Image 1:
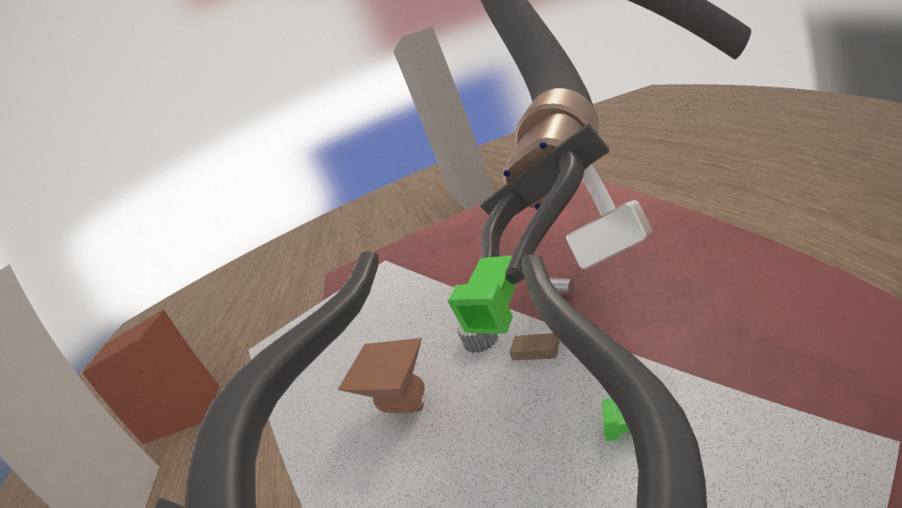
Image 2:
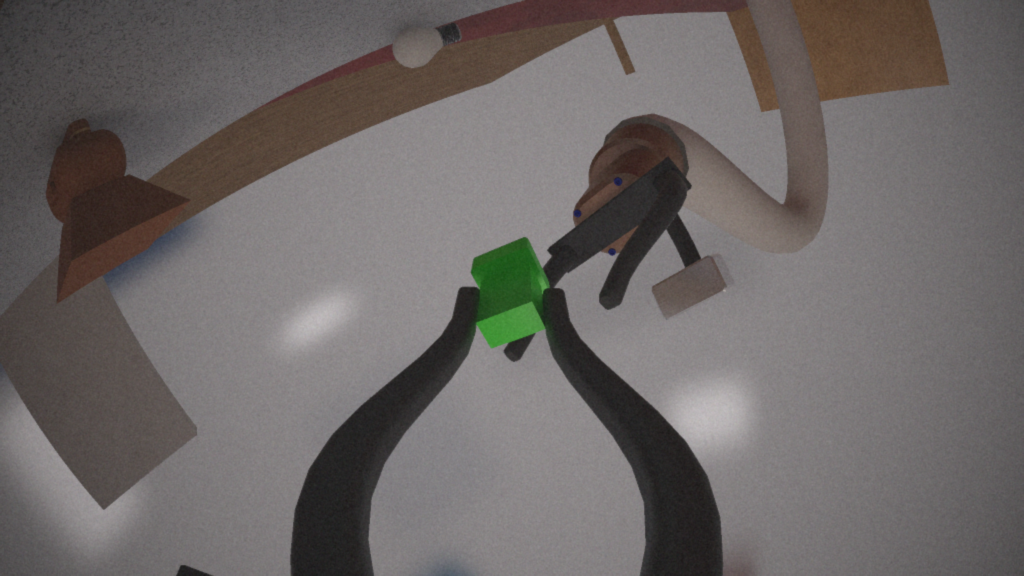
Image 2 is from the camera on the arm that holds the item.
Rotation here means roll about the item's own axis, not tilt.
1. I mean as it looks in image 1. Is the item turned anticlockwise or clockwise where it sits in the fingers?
Clockwise

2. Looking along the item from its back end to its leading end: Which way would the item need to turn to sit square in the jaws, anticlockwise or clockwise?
Clockwise

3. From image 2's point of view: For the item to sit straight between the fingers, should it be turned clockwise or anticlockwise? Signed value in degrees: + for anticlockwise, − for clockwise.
-25

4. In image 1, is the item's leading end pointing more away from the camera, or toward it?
Toward
